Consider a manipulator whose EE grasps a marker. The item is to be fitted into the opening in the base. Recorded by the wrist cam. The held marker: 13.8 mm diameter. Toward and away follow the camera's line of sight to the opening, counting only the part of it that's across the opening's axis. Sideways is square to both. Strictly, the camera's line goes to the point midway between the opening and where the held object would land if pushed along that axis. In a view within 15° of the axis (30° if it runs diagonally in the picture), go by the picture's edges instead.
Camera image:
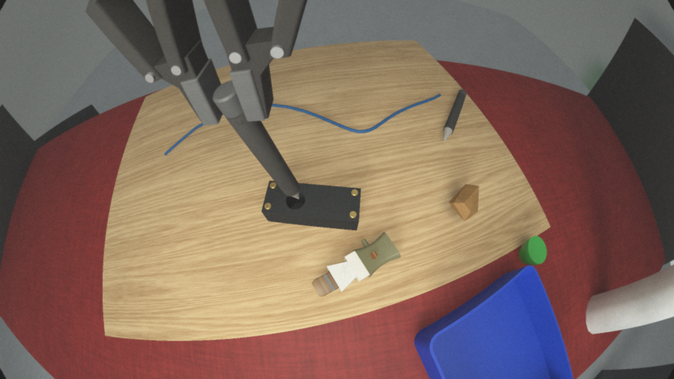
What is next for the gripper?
Tilt the marker's back end 8 degrees to the right and 2 degrees further from the camera, pivoting on its lower end. Move the marker 0.0032 m to the left and 0.0018 m further from the camera. Then push it straight in.
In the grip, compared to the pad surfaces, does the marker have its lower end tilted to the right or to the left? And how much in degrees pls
Right, 7 degrees
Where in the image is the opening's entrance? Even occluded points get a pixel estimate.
[295, 200]
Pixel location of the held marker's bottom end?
[298, 198]
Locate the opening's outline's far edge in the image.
[292, 192]
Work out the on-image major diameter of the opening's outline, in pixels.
20 px
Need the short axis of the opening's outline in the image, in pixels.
17 px
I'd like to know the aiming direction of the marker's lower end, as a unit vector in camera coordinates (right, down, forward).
[0.12, 0.40, 0.91]
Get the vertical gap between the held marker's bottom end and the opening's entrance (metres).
0.0055 m
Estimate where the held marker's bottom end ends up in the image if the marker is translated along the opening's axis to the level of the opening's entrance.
[299, 200]
